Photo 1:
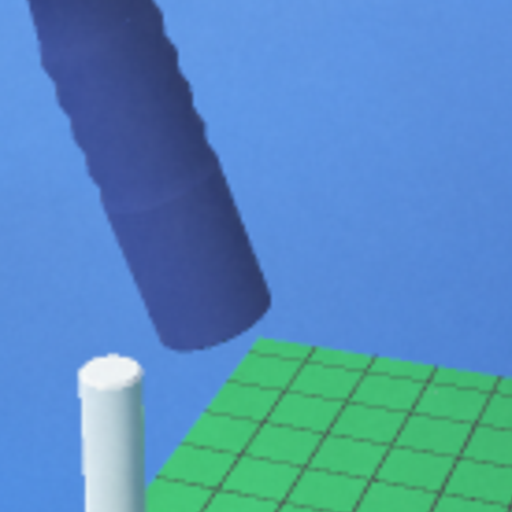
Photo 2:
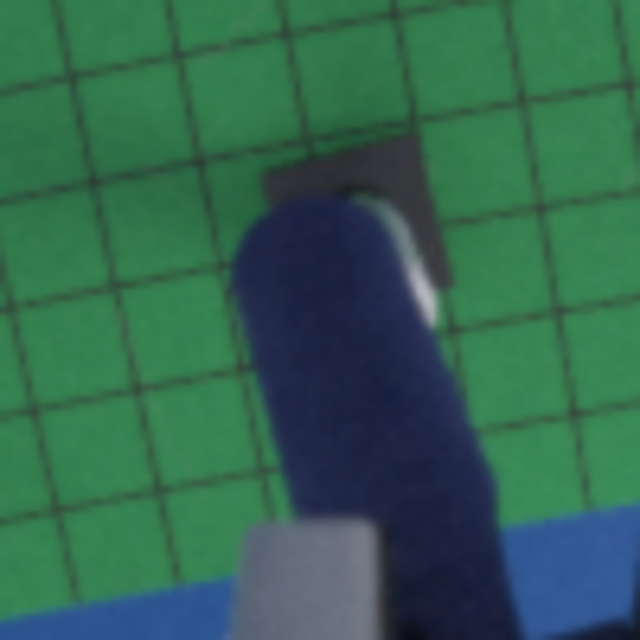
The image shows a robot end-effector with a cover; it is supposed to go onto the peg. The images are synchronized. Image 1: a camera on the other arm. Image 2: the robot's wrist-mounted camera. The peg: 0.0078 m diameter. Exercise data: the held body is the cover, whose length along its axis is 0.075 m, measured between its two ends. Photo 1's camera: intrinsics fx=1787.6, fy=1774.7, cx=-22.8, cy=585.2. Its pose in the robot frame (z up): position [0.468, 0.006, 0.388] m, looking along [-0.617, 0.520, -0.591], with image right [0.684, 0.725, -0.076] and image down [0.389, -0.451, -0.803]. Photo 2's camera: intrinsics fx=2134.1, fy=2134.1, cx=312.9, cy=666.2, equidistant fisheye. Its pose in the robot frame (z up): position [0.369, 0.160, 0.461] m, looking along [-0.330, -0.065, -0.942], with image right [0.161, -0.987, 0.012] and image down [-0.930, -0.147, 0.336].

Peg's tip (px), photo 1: [111, 369]
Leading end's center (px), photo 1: [216, 319]
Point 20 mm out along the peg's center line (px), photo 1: [105, 221]
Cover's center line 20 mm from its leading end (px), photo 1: [156, 174]
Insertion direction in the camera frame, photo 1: [0.08, 0.80, 0.59]
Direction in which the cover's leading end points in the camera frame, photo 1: [0.41, 0.78, 0.48]
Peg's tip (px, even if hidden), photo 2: [393, 379]
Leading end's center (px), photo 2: [314, 269]
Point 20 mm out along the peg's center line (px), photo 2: [405, 431]
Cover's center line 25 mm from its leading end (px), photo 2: [367, 423]
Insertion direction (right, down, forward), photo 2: [-0.01, -0.34, 0.94]
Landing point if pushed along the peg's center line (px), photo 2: [313, 258]
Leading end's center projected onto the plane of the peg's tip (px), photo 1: [215, 366]

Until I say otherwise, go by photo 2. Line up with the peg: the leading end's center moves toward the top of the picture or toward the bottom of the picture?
Down

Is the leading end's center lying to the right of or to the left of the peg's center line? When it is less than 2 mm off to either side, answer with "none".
Left

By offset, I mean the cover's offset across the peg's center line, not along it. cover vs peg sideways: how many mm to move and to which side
7.0 mm, right

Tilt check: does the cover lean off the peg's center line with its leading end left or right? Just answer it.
Left

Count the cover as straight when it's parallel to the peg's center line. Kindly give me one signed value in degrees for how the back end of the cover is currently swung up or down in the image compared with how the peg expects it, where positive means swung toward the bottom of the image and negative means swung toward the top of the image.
+18°

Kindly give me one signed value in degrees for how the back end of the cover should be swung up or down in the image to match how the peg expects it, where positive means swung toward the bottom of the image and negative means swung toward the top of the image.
-18°

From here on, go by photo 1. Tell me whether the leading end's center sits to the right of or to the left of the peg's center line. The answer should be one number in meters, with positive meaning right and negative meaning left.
0.0129

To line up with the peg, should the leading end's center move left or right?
Left
